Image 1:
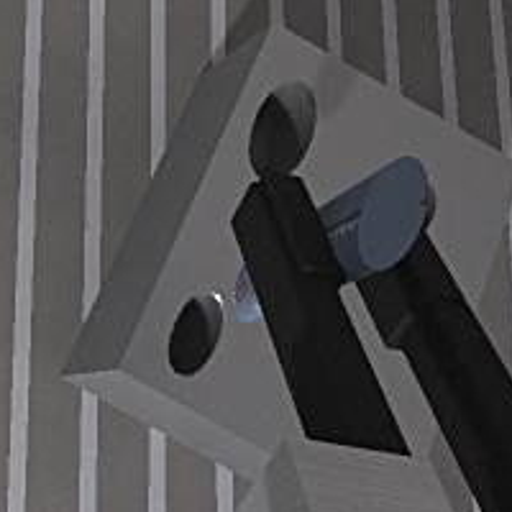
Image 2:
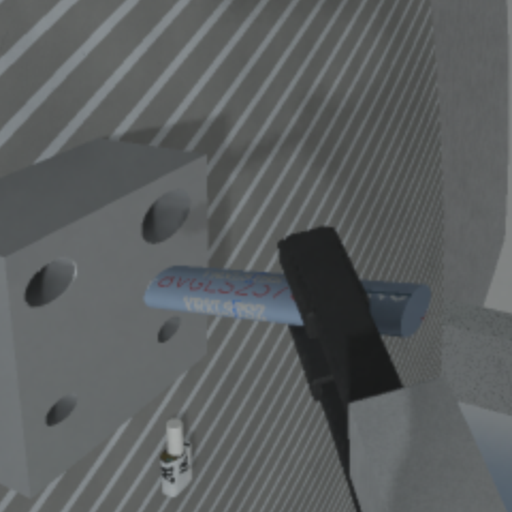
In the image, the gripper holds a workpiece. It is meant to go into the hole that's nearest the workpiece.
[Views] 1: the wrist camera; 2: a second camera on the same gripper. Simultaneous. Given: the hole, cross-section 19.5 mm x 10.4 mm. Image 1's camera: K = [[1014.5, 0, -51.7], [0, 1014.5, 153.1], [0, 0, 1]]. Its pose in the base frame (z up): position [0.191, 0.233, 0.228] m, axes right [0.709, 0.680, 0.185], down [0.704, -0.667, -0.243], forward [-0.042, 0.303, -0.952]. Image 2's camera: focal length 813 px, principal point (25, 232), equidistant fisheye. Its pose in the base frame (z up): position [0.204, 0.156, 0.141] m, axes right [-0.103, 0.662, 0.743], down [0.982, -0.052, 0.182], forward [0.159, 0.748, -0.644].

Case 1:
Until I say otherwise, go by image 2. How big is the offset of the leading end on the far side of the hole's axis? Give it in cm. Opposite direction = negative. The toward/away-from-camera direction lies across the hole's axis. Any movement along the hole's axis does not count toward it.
0.42
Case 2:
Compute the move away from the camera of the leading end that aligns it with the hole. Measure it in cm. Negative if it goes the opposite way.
-0.42
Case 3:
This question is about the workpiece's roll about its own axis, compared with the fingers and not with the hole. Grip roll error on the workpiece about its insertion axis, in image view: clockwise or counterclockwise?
clockwise
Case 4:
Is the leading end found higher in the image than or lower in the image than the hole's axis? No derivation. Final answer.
Higher
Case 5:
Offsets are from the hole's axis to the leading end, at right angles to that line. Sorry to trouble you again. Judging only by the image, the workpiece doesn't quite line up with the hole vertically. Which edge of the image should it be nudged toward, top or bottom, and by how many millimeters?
Bottom, 6.5 mm
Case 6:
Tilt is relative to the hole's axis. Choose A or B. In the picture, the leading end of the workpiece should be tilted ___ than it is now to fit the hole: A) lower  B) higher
B
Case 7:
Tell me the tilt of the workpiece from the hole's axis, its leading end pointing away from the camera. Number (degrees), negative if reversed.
8
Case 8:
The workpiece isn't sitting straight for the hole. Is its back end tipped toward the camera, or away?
Toward
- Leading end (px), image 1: (259, 281)
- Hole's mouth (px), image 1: (196, 333)
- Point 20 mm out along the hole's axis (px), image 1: (238, 325)
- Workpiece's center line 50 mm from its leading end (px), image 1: (361, 228)
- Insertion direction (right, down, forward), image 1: [-0.18, 0.24, 0.95]
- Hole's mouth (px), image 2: (51, 282)
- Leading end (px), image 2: (166, 286)
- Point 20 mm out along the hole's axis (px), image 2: (116, 301)
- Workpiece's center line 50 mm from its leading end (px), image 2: (365, 305)
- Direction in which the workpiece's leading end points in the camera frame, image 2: [-0.67, -0.04, 0.74]
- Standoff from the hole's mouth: 2.95 cm
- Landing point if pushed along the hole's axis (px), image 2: (68, 260)
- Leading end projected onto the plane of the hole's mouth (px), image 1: (195, 297)
